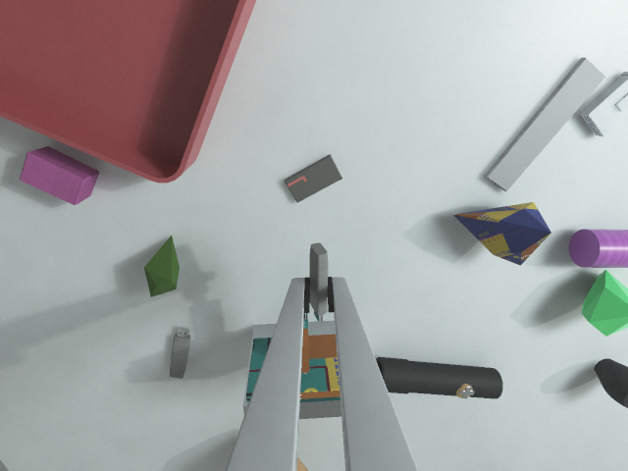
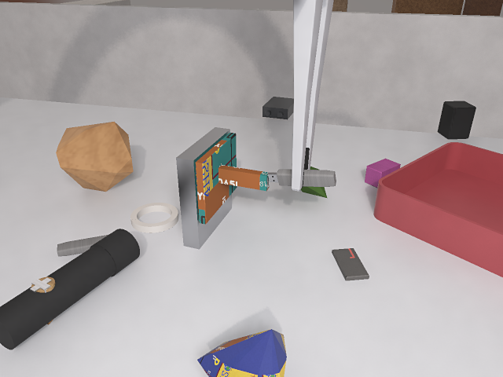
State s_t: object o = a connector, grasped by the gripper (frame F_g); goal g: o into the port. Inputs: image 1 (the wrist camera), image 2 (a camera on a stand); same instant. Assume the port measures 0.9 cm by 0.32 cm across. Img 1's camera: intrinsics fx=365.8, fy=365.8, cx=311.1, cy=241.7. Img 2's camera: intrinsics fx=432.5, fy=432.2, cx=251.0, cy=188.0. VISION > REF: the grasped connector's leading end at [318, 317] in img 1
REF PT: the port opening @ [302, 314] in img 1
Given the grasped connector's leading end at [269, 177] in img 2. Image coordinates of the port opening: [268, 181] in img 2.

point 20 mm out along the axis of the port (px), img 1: [300, 283]
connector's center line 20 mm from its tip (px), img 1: [318, 289]
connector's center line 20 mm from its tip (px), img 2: [297, 177]
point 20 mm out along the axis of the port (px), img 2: [295, 186]
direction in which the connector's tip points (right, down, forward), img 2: [-0.93, -0.03, 0.37]
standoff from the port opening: 3.3 mm
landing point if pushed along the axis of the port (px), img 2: [264, 176]
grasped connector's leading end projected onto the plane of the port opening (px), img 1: [318, 323]
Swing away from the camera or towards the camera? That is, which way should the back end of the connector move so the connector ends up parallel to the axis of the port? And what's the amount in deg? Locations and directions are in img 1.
8.6° away
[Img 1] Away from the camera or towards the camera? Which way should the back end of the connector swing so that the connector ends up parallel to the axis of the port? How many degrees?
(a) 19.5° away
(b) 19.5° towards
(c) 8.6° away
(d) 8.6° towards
c
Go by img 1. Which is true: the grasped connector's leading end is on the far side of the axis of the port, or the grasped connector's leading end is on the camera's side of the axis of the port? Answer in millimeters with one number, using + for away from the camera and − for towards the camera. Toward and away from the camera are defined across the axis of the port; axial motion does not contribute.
-7.8
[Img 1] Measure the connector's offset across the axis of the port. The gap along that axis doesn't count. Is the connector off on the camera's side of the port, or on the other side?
the camera's side
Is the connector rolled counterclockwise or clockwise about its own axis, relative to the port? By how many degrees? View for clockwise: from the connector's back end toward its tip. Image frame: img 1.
17.9° counterclockwise
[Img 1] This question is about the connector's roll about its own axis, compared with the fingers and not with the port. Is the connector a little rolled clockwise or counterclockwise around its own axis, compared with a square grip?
counterclockwise
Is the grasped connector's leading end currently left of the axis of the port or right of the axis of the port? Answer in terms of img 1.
right
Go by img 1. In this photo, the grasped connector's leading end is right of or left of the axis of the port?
right
